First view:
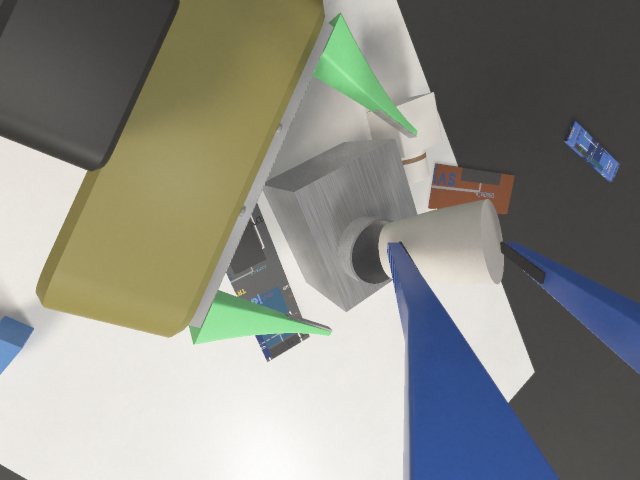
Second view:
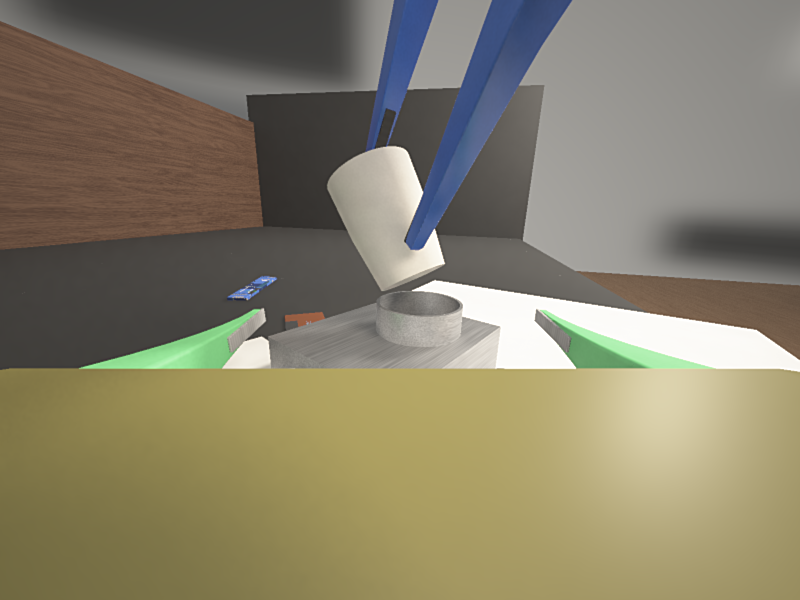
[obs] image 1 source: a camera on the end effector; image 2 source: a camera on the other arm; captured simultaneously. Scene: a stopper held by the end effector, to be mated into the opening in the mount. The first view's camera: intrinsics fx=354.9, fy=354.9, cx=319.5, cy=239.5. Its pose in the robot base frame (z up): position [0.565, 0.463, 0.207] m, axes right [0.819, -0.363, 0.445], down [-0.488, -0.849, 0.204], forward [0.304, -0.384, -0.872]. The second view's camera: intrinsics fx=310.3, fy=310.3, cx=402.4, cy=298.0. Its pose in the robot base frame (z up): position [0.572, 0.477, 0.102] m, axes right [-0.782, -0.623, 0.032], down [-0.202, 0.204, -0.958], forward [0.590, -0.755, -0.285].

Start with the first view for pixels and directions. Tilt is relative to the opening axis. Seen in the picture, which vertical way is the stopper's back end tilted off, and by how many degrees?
Up, 24°

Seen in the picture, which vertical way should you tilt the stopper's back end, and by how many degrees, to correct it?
Down, 24°

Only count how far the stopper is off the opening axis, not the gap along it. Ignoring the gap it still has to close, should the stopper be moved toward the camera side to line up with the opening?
No

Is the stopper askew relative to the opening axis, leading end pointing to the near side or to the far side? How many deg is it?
19° to the near side

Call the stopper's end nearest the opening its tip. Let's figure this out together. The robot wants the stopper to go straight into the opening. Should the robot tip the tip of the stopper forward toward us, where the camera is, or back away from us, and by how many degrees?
Back away from us, 19 degrees.

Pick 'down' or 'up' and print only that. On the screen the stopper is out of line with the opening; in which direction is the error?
up
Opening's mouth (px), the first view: (379, 252)
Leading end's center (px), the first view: (392, 251)
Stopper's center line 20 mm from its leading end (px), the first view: (433, 247)
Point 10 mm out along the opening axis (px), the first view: (391, 257)
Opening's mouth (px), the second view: (419, 302)
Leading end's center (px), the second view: (413, 277)
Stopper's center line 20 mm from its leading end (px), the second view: (393, 231)
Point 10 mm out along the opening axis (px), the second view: (420, 278)
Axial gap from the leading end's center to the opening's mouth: 10.4 mm
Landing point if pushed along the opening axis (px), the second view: (412, 303)
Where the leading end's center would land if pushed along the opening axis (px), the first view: (379, 246)

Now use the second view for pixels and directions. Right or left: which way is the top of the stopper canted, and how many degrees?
Left, 26 degrees

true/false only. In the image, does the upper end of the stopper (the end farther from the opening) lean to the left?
true
